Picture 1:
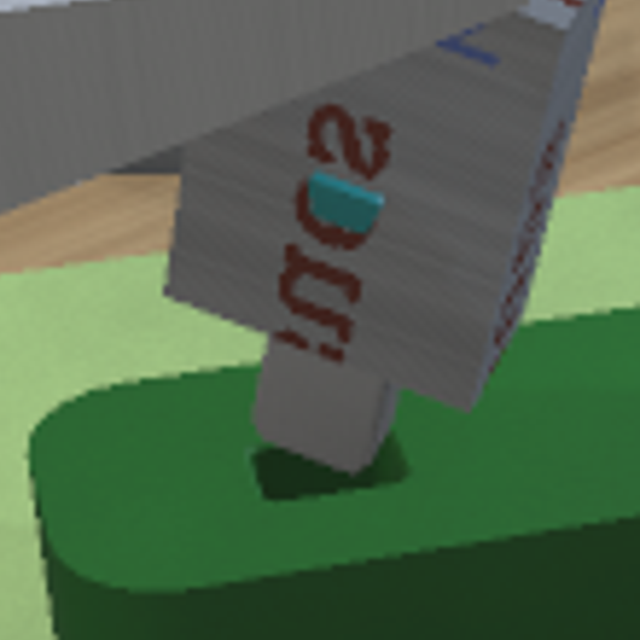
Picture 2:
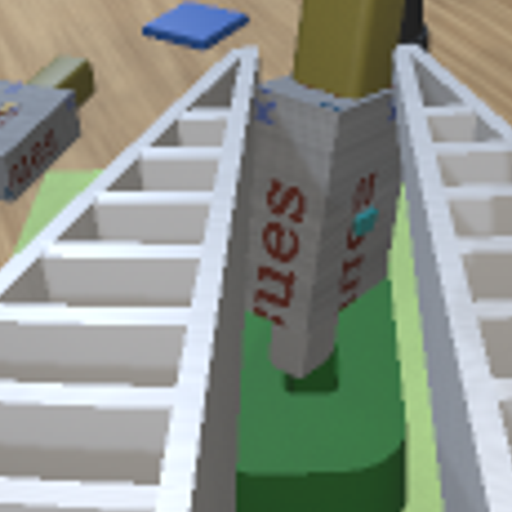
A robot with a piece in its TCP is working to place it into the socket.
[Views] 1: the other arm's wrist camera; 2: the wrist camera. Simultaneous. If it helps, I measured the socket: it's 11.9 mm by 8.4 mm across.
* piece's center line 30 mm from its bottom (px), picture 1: [380, 142]
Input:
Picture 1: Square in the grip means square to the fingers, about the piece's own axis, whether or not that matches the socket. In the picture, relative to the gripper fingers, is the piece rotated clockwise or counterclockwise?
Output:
It's rotated clockwise.
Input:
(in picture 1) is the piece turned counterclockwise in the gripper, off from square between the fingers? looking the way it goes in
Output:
no
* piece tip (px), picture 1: [319, 436]
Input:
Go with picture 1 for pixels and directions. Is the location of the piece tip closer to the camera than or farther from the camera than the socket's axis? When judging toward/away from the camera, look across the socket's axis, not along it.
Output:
farther
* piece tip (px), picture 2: [300, 362]
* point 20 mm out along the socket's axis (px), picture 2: [303, 275]
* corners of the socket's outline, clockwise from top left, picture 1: [246, 446], [385, 425], [407, 478], [265, 500]
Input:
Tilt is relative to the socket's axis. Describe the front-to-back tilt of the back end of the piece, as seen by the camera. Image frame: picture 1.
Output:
Leaning toward the camera
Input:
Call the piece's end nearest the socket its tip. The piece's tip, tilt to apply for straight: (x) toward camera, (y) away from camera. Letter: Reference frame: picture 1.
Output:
x
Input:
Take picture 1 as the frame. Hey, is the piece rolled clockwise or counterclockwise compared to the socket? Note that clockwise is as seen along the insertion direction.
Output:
clockwise
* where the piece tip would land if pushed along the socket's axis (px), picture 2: [300, 368]
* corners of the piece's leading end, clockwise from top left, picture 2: [271, 366], [299, 346], [328, 358], [301, 379]
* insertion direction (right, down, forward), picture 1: [0.00, 0.76, 0.65]
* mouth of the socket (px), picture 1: [326, 462]
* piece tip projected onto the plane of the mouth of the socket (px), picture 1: [320, 451]
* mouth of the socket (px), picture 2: [311, 367]
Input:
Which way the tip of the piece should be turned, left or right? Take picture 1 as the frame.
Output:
It should be turned to the right.
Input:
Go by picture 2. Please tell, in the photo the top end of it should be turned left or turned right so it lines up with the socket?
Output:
left
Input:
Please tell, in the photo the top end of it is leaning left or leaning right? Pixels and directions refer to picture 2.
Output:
right
